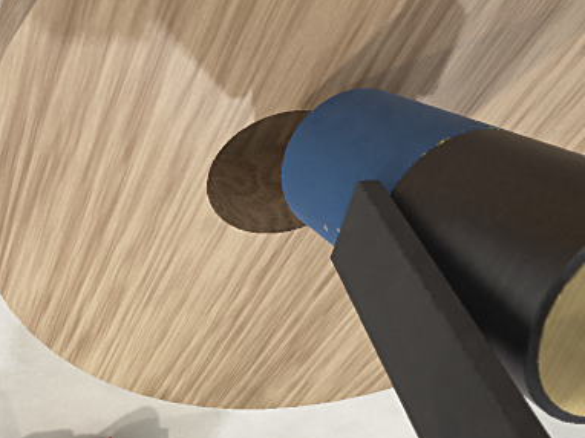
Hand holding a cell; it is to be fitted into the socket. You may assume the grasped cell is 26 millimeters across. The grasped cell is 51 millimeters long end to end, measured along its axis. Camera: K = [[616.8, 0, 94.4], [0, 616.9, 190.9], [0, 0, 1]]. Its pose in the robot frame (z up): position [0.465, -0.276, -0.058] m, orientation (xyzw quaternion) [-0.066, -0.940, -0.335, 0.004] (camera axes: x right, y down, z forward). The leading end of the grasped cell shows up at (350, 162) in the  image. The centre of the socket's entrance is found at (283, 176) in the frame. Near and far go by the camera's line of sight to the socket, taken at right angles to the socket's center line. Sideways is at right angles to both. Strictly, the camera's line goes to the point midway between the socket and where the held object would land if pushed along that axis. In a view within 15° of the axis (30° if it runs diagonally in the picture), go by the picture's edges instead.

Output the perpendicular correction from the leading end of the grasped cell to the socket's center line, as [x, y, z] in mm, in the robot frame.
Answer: [9.7, 5.3, 0.0]

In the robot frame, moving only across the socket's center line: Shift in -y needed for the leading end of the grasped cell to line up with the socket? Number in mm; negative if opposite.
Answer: -5

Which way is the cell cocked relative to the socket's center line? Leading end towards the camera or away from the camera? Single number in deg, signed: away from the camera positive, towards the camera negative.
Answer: +10

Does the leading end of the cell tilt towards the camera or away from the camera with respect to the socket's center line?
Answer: Away

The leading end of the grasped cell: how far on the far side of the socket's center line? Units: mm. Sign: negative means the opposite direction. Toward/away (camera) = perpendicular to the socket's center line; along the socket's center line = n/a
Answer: 0

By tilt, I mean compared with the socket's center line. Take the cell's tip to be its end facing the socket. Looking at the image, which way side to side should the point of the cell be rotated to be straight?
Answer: Right

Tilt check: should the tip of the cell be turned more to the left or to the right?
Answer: right

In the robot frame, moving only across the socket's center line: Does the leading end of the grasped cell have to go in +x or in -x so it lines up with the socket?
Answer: +x
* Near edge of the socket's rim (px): (251, 123)
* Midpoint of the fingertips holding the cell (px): (463, 215)
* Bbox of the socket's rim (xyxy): [206, 110, 362, 233]
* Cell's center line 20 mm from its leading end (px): (431, 205)
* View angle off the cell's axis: 38°
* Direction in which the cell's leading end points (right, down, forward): [-0.20, -0.35, 0.92]
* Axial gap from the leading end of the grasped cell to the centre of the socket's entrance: 5 mm
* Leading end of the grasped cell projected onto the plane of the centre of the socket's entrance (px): (340, 146)
